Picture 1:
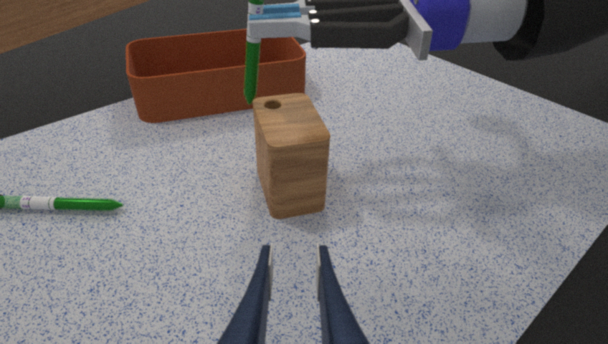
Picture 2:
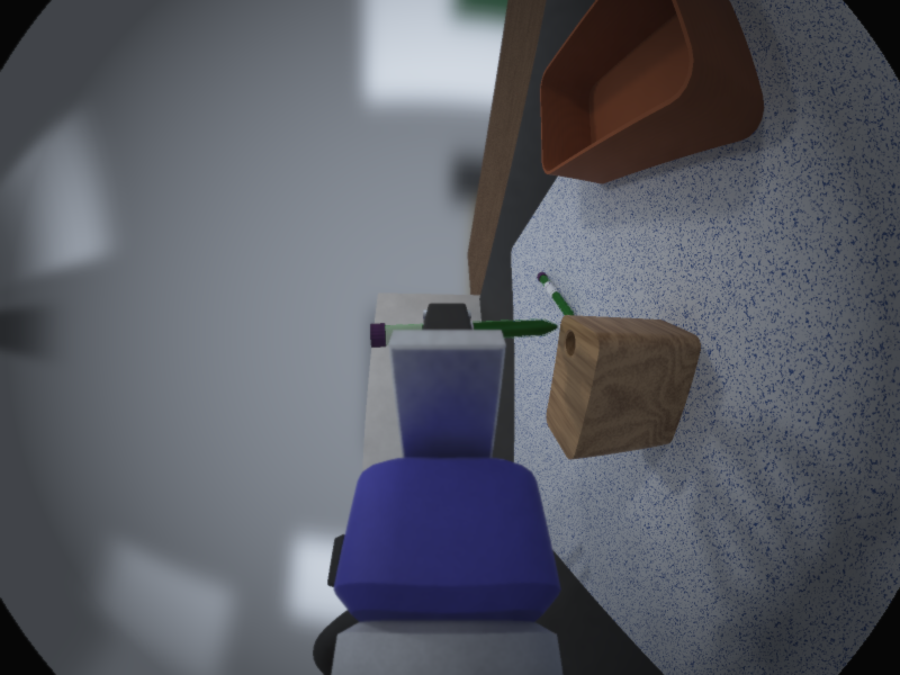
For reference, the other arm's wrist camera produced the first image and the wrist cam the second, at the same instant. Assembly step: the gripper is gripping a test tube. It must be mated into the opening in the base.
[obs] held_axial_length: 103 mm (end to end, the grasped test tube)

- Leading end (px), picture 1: (249, 103)
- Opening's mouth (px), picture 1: (272, 104)
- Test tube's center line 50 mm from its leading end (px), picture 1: (253, 41)
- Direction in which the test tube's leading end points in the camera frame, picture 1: [-0.14, 0.77, 0.63]
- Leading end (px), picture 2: (557, 326)
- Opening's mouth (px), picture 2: (569, 343)
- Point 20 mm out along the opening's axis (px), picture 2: (534, 343)
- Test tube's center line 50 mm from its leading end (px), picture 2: (473, 330)
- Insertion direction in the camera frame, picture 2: [1.00, 0.02, 0.07]
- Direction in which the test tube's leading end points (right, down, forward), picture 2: [0.99, -0.05, 0.17]
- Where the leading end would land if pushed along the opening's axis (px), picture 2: (558, 326)
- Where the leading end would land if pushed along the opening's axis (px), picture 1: (249, 104)
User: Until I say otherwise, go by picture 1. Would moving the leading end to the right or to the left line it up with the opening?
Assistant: Right
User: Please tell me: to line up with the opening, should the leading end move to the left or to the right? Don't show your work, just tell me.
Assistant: Right
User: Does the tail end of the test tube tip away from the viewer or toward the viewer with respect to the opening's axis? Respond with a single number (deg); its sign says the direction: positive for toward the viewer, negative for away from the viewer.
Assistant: 1
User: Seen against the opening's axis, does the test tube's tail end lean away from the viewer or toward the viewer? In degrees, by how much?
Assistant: Toward, 1 degree
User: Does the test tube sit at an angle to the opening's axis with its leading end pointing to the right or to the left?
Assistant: Left
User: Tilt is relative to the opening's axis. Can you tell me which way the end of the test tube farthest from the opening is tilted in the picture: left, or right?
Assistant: Right
